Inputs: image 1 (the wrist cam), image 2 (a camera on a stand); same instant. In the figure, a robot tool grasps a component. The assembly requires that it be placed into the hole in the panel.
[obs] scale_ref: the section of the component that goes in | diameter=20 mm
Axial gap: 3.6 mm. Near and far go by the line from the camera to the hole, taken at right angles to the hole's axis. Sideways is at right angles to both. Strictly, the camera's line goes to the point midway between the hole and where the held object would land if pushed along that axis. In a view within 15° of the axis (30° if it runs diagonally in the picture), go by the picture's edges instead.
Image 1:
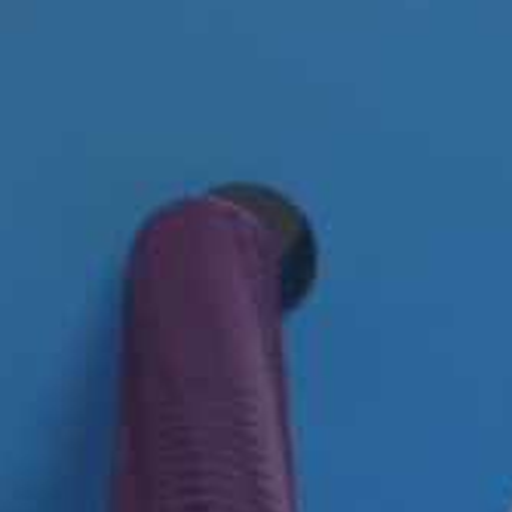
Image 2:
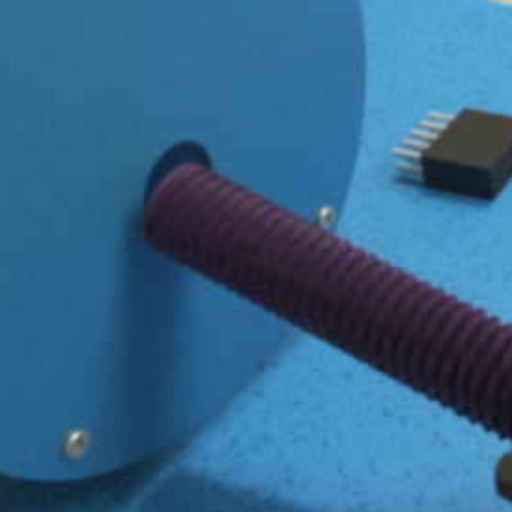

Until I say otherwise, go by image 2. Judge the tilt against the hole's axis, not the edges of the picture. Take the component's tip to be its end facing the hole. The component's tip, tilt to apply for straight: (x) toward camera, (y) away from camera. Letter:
y

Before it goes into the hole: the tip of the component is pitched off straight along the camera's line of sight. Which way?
Toward the lens

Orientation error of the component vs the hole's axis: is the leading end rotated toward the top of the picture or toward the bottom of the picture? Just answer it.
up

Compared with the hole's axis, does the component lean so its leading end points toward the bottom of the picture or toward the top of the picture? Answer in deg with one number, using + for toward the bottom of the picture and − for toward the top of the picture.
-9

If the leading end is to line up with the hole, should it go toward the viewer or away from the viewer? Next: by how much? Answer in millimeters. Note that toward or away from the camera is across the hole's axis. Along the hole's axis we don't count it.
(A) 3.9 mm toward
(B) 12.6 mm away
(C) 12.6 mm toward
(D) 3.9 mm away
D

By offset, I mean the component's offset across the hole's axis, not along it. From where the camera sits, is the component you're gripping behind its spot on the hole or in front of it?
In front
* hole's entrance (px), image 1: (241, 259)
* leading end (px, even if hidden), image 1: (200, 263)
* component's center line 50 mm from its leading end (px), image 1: (201, 449)
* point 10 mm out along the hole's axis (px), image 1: (242, 274)
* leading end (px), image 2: (173, 204)
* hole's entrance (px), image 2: (179, 187)
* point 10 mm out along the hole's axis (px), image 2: (214, 198)
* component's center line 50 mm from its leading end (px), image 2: (367, 307)
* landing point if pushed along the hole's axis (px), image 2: (160, 200)
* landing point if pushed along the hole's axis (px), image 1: (200, 258)
